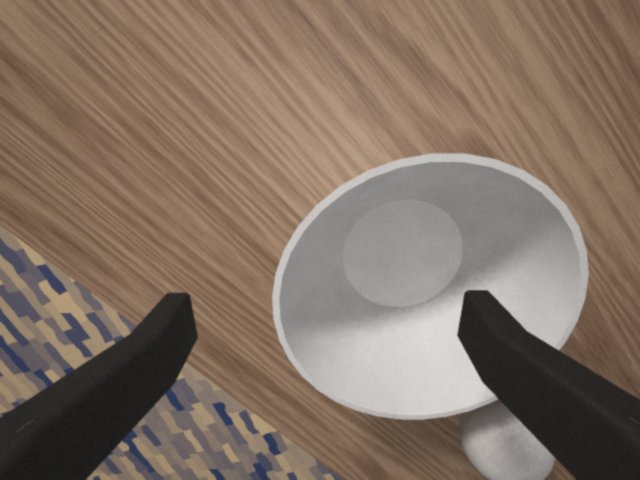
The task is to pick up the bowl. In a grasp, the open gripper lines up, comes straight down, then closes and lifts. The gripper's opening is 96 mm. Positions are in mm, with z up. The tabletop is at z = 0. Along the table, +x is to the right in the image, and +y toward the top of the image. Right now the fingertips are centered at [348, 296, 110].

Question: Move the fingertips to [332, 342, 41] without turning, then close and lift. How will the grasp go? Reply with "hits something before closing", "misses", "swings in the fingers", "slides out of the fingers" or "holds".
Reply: hits something before closing

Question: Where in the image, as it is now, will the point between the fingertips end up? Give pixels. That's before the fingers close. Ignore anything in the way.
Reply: [293, 152]

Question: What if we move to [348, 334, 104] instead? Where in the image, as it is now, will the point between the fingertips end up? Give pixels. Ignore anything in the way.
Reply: [327, 209]

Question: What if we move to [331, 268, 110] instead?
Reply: [284, 373]

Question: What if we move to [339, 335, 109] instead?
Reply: [299, 212]

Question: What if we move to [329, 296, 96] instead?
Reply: [279, 295]
